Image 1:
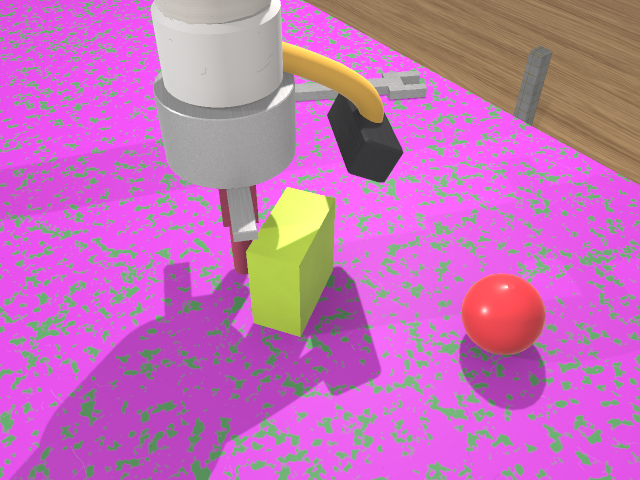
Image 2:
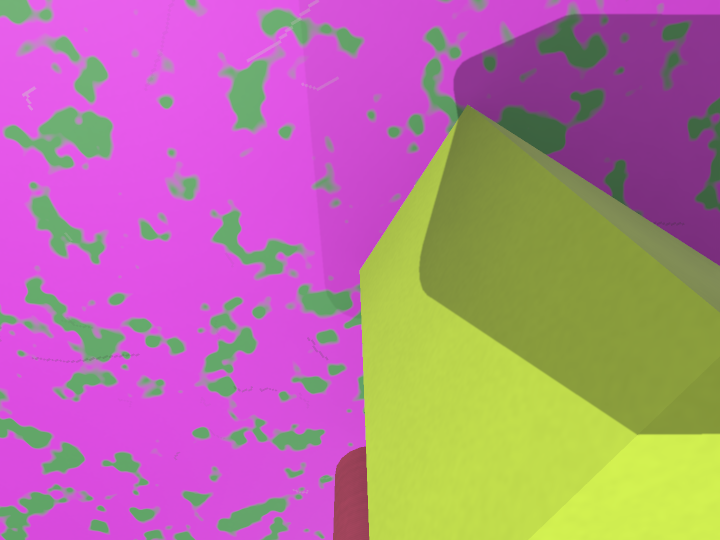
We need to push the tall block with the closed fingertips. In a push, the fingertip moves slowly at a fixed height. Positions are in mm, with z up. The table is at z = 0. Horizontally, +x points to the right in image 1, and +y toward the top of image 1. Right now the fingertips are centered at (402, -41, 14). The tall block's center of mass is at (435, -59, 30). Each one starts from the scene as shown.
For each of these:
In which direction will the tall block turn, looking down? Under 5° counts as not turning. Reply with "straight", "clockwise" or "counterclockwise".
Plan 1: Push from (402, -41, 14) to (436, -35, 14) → clockwise
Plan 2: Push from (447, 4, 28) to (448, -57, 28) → clockwise
